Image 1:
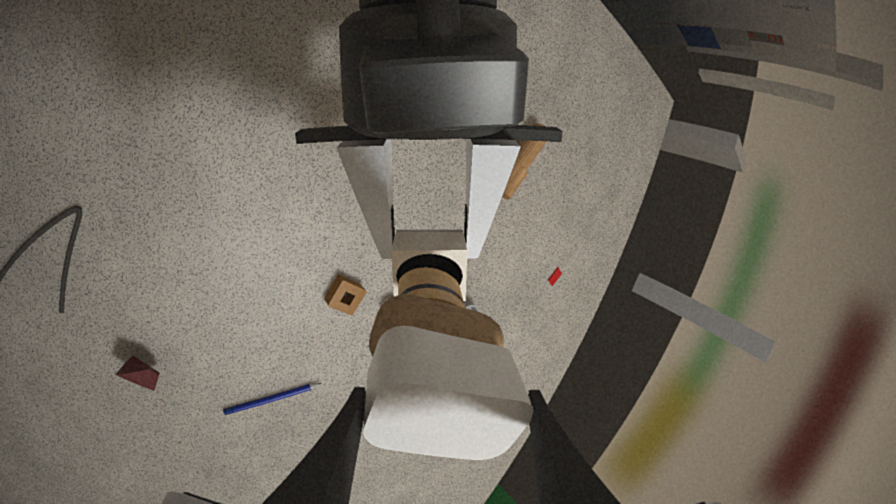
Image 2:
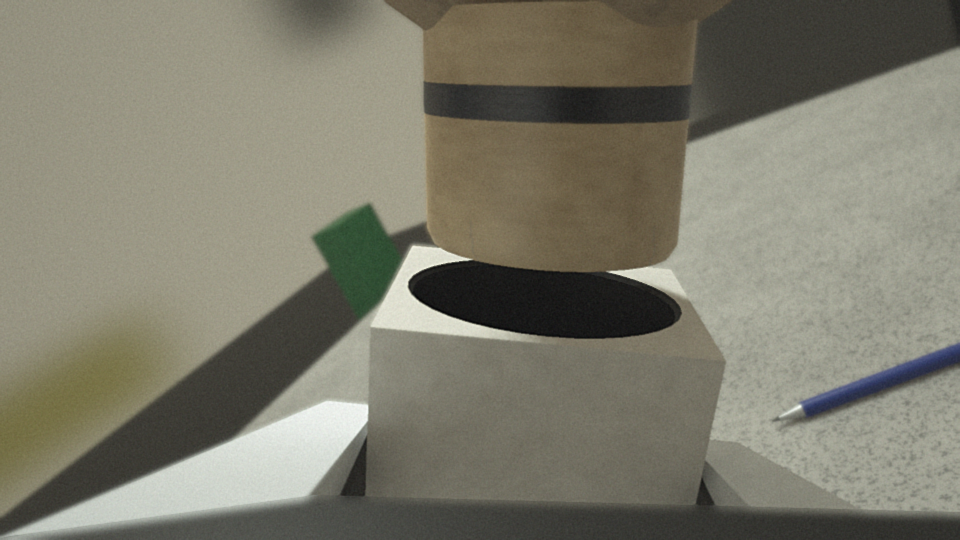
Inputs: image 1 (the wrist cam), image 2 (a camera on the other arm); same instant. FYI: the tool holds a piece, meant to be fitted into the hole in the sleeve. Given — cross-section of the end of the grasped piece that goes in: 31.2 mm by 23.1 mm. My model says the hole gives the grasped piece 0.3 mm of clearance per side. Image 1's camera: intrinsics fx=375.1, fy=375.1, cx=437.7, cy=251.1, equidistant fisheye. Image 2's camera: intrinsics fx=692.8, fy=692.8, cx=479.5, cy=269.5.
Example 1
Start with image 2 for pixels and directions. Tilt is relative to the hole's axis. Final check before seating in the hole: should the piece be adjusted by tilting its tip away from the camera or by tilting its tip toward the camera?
It should be adjusted by tilting its tip 2° away from the camera.
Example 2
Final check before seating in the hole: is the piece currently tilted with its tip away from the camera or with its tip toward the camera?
It is tilted with its tip 2° toward the camera.
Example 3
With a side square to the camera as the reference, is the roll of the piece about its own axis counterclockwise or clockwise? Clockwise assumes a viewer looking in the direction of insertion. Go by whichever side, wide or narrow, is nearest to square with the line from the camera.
Clockwise
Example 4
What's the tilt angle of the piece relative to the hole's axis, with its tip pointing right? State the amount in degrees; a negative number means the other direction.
5
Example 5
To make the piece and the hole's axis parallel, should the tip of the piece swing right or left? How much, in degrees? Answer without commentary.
Left, 5°
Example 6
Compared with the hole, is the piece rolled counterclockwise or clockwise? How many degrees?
Clockwise, 20°
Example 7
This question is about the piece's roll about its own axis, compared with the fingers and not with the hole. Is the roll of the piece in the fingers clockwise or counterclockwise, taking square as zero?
Clockwise
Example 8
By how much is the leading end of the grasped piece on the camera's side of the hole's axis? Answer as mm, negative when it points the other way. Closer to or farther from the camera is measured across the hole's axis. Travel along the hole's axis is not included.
-4
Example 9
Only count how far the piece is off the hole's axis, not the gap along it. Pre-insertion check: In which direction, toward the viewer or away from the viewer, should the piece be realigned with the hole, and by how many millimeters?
Toward the viewer, 4 mm
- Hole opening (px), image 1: (429, 276)
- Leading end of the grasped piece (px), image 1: (429, 288)
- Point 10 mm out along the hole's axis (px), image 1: (429, 286)
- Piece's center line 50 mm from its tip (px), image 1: (439, 357)
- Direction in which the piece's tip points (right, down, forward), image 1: [-0.09, -0.44, 0.90]
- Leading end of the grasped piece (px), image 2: (547, 243)
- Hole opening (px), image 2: (543, 293)
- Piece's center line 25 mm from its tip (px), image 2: (553, 29)
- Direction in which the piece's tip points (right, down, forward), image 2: [0.00, 0.96, 0.30]
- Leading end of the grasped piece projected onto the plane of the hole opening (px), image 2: (542, 283)
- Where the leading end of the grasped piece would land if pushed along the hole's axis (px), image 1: (429, 283)
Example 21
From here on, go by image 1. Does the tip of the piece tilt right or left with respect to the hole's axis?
Left
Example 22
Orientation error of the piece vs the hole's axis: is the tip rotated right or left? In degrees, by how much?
Left, 4°
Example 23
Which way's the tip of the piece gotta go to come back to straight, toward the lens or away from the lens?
Away
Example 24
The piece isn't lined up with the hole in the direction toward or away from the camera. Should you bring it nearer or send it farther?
Nearer
